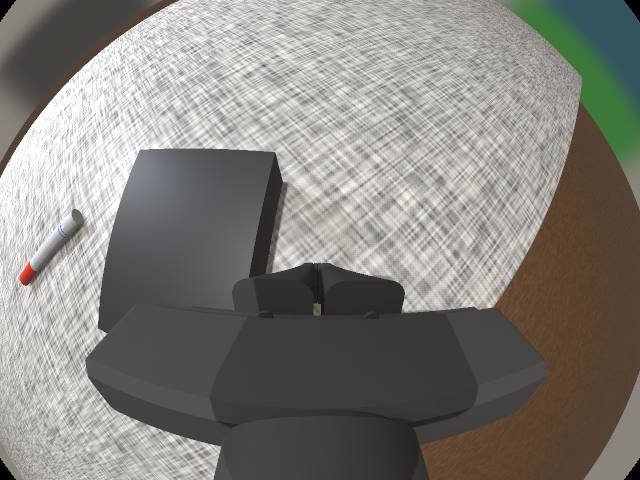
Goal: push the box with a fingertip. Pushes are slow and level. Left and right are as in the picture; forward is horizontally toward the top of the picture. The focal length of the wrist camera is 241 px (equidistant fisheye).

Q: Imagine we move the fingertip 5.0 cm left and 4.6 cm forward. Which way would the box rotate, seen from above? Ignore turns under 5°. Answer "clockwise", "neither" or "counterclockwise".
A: counterclockwise
